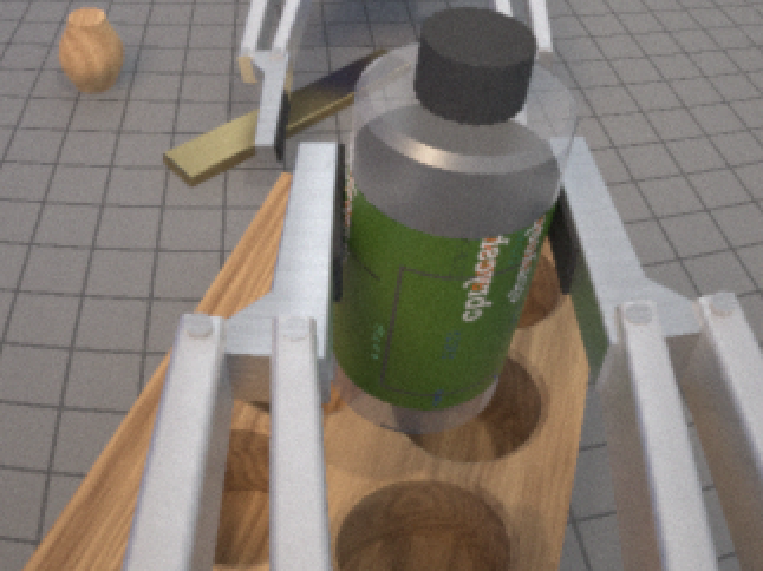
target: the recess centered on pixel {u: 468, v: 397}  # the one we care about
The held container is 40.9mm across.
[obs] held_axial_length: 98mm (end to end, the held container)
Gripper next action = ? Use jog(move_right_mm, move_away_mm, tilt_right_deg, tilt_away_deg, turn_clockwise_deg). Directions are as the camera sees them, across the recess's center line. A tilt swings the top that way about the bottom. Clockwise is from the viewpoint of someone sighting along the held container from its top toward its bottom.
jog(15.3, 14.0, -3, 0, 0)
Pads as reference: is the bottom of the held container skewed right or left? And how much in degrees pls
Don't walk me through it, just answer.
5° left
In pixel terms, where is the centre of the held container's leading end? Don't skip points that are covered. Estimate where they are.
(413, 369)
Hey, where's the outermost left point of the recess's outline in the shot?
(393, 385)
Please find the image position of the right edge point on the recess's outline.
(542, 406)
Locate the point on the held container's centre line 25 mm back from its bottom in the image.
(426, 307)
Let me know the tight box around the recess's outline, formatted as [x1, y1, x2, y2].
[392, 341, 542, 458]
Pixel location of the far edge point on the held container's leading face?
(425, 315)
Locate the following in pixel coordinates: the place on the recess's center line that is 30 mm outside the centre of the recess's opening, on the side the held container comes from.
(482, 334)
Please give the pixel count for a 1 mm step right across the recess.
3.6
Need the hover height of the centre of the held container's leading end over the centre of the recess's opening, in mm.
29
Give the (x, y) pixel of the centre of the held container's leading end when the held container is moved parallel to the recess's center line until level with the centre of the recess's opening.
(404, 428)
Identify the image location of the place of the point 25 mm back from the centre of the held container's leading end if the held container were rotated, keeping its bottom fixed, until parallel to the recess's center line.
(421, 306)
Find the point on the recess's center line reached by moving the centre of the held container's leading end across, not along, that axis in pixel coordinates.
(481, 336)
